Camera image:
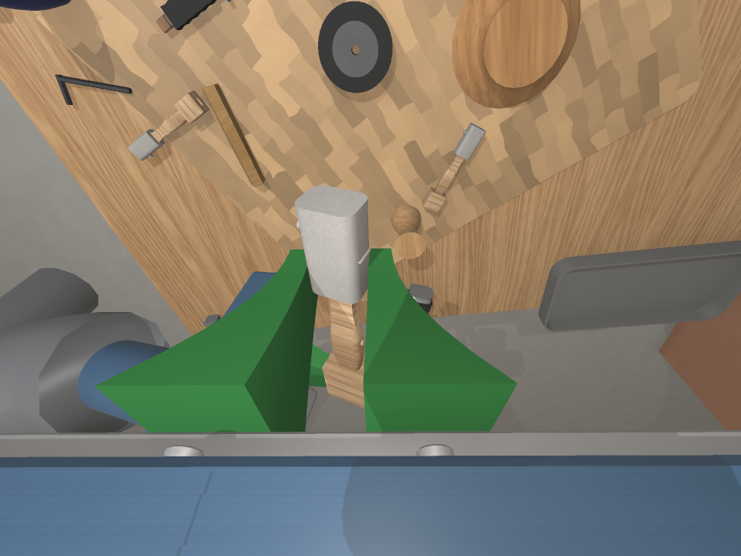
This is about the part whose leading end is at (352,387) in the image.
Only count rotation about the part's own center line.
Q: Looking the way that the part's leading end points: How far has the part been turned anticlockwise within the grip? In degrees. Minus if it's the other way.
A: -22.9
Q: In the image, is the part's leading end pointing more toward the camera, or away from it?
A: Away
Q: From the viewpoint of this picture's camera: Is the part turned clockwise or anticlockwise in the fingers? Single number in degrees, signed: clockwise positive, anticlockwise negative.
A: 22.9
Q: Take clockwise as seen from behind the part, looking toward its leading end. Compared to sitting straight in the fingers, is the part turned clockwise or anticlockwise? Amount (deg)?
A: Clockwise, 22.9°
